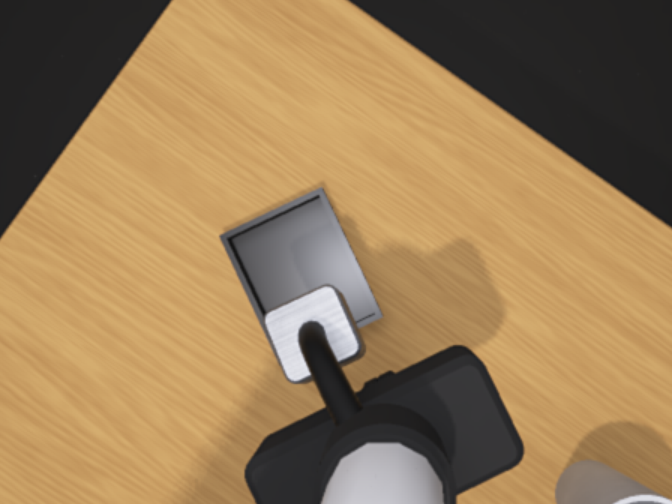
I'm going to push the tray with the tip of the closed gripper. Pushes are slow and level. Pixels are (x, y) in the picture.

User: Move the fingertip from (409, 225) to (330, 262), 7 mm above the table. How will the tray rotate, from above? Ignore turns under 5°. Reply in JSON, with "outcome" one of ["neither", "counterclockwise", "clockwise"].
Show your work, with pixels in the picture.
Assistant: In the picture, it goes mostly left.
The center of mass is at (302, 275).
The push's line passes through the center of mass.
Pushing left, through the center of mass, slides it with almost no turn.
Answer: {"outcome": "neither"}
